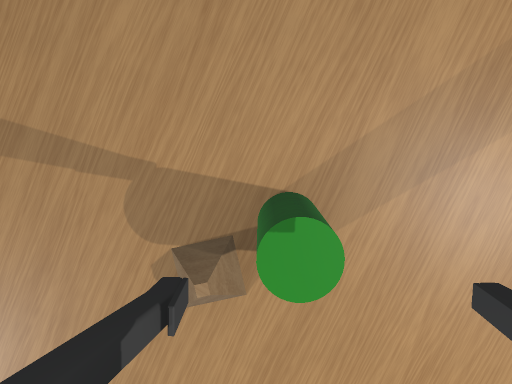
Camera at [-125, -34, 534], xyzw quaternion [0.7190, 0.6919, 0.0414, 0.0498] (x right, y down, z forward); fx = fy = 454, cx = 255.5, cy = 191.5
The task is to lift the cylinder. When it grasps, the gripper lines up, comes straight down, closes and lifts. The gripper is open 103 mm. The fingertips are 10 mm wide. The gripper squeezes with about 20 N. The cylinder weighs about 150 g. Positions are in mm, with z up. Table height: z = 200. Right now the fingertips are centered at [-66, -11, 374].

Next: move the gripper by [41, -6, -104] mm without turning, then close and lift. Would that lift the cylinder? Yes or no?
No

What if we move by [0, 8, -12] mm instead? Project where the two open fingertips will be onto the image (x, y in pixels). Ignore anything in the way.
[212, 279] and [477, 283]

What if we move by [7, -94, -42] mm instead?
[1, 280] and [224, 284]
